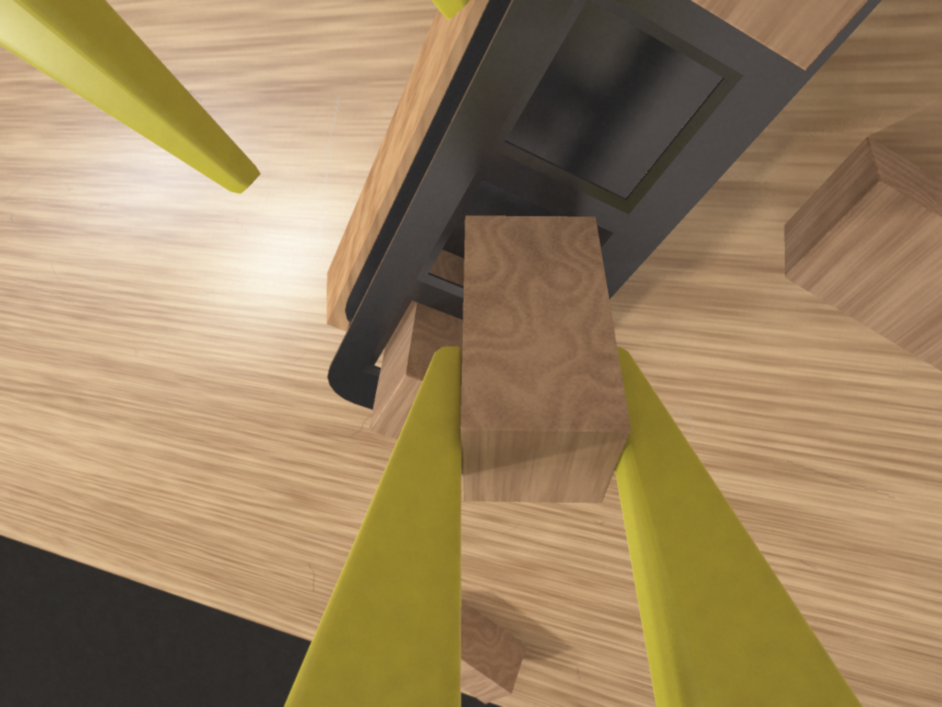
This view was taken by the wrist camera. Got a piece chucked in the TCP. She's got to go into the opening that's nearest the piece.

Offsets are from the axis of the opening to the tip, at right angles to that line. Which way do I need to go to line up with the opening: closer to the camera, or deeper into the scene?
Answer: Deeper into the scene.

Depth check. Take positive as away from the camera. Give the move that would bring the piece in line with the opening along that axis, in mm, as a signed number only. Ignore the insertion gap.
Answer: +5.5

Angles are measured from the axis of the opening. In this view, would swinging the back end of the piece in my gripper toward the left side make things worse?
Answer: No

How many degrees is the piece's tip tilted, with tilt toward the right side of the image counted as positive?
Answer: -2°

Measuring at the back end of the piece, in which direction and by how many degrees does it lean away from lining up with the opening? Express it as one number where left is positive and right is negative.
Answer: -2°

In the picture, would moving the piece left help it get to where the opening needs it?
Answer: Yes

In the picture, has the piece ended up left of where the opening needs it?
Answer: No

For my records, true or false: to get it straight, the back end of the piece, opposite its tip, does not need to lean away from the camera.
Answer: True

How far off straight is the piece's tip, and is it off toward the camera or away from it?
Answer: 5°, toward the camera

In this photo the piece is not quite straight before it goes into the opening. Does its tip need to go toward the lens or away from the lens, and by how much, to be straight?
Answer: Away from the lens, 5°

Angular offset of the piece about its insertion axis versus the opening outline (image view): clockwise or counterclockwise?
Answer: counterclockwise

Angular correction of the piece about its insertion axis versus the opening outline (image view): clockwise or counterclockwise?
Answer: clockwise

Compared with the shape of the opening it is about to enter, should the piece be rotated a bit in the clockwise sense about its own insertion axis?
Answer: Yes
